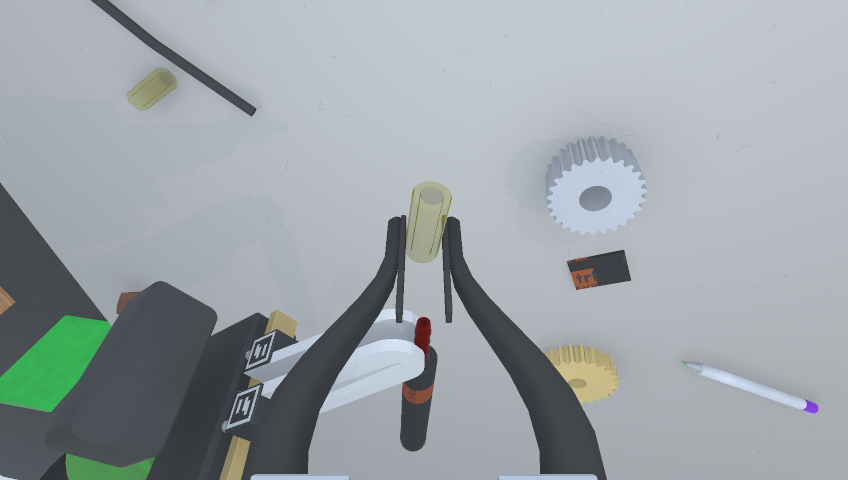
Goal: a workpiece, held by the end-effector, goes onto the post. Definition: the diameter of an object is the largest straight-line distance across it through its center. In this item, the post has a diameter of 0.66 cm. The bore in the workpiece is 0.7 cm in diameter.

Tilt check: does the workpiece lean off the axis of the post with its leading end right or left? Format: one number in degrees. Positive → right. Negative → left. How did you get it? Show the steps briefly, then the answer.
Leading end at (421, 249)
20 mm back along its center line: (429, 209)
If it were straight, that would be at (424, 203)
The difference has a component of 5.2 px right
At about 3.35 px/mm, that's 5.2 / 3.35 = 1.6 mm
Its tail end leans asin(1.6 / 20) = 5° that way, so its leading end points left
So: -5

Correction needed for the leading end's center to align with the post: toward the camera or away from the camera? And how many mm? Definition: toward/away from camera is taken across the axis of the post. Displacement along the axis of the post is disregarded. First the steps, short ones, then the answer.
Leading end at (421, 249), post at (423, 322)
Gap along the axis ≈ 30.5 mm
Pushed straight on, it lands at (417, 303)
Its miss has a component of 18.3 px away from the camera
Scale that way ≈ 2.19 px/mm
Offset = 18.3 / 2.19 = 8.4 mm
So: toward, 8.4 mm

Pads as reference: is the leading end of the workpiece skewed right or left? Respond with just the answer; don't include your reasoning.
left

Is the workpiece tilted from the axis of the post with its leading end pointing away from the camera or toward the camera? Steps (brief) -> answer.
Leading end at (421, 249)
20 mm back along its center line: (429, 209)
If it were straight, that would be at (424, 203)
The difference has a component of 5.6 px toward the camera
At about 2.17 px/mm, that's 5.6 / 2.17 = 2.6 mm
Its tail end leans asin(2.6 / 20) = 7° that way, so its leading end points away from the camera
So: away
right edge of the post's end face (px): (430, 323)
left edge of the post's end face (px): (416, 322)
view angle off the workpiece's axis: 37°
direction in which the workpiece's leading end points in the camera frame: [-0.12, 0.60, 0.79]
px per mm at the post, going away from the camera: 2.3
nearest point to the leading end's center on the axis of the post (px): (428, 268)
